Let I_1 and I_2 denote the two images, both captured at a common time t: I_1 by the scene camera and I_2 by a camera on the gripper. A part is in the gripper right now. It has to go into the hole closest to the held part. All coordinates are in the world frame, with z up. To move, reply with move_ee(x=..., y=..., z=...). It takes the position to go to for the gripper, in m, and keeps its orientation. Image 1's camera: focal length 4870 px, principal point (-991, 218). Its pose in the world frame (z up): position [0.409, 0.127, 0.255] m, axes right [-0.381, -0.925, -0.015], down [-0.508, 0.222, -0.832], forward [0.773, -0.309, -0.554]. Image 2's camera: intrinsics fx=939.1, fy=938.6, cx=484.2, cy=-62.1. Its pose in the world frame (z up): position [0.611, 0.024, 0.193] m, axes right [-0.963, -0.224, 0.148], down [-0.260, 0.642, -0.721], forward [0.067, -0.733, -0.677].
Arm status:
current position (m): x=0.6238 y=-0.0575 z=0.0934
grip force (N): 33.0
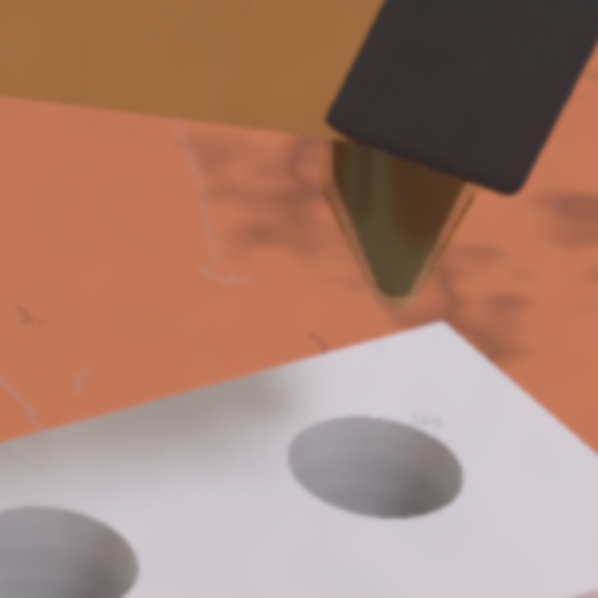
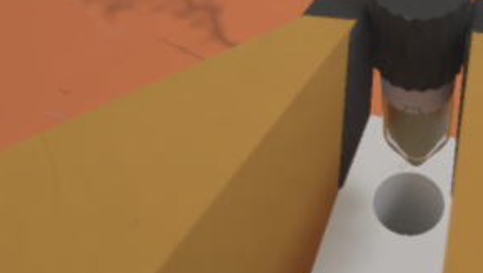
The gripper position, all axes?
x=0.6238 y=-0.0575 z=0.0934
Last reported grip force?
33.0 N
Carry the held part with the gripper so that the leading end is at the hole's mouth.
move_ee(x=0.6238, y=-0.0584, z=0.0792)
